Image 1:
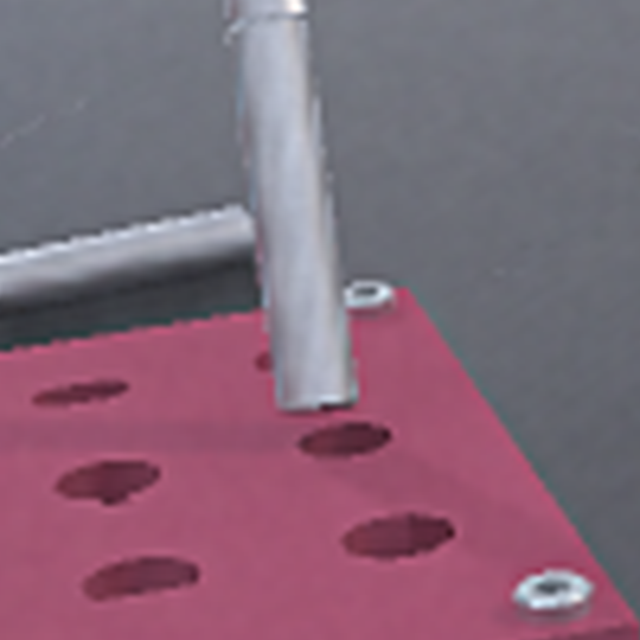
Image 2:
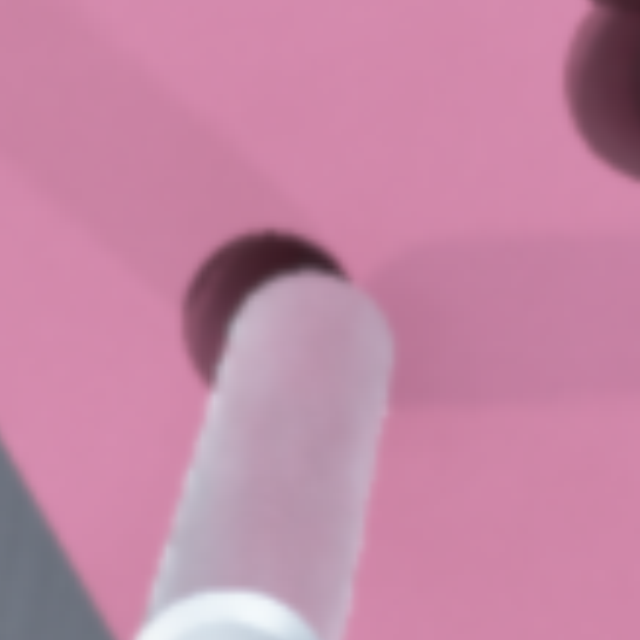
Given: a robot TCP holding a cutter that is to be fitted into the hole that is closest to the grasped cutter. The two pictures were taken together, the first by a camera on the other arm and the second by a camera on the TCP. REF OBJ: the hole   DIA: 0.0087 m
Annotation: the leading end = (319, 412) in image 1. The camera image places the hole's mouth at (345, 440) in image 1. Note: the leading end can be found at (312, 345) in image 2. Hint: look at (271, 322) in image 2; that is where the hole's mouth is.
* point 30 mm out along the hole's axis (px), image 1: (309, 124)
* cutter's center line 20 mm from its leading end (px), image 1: (289, 196)
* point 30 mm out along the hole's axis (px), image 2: (77, 370)
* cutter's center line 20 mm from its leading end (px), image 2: (271, 516)
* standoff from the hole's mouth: 2.3 mm
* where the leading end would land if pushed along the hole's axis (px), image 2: (324, 342)
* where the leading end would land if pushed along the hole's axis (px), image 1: (322, 435)
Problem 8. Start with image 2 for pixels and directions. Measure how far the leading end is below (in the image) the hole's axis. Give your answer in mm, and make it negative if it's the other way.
0.9
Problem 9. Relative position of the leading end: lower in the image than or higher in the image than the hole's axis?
lower
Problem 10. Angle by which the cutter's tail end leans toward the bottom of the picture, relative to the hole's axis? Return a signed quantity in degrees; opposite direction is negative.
16.5
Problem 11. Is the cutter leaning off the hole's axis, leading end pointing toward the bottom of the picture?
no
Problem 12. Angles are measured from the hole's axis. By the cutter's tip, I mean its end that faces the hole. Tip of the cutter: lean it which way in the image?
Right
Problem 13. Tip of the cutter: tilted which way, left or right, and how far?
8.5° to the left
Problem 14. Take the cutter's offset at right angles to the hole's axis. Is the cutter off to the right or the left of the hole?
It's off to the right.
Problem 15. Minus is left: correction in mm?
-2.6 mm
